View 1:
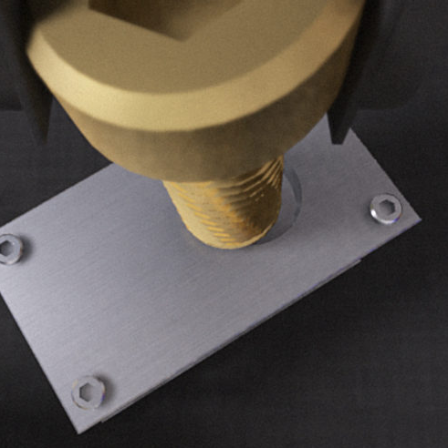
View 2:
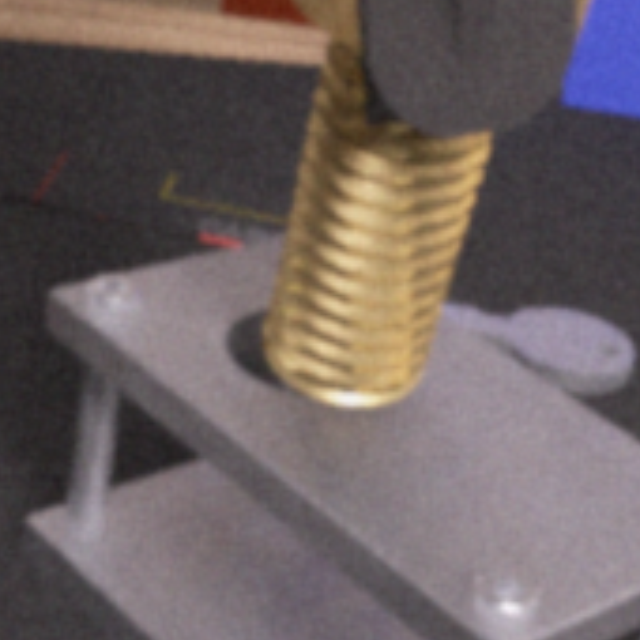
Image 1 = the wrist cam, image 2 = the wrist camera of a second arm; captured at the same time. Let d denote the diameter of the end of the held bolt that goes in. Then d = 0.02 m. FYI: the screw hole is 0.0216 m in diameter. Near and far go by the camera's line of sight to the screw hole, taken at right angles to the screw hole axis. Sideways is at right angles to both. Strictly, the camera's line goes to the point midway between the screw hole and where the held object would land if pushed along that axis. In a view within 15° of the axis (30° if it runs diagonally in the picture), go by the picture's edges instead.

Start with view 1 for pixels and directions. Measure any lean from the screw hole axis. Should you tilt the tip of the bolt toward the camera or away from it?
toward
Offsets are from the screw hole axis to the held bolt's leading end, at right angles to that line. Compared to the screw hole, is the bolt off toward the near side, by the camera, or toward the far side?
Toward the near side, 3.8 mm.
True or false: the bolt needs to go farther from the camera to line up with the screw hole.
True
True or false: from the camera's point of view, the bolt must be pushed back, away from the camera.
True
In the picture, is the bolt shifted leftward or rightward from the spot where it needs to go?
It's shifted leftward.
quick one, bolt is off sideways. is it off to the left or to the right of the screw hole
to the left
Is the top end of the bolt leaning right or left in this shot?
Left.
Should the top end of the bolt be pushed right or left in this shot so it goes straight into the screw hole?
Right.
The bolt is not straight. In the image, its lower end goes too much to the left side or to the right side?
right
